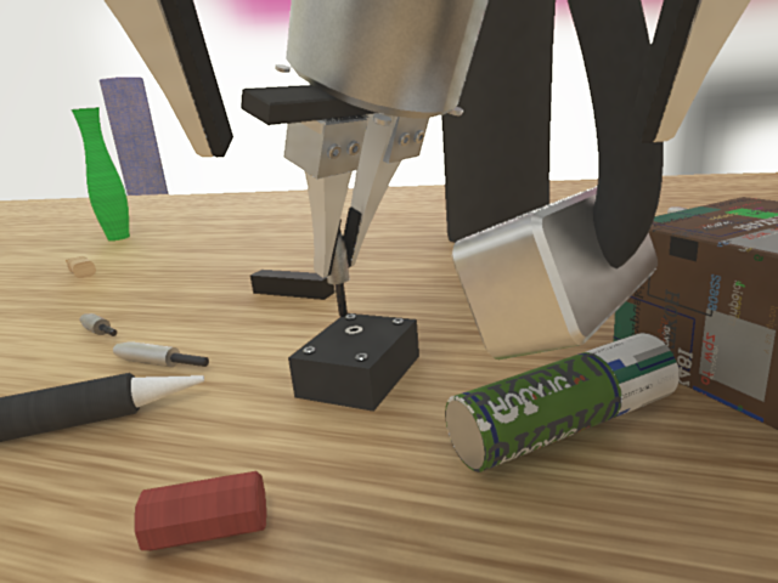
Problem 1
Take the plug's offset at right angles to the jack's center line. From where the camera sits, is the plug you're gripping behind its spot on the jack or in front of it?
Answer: Behind
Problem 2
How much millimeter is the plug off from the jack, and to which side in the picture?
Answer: 3.3 mm to the left
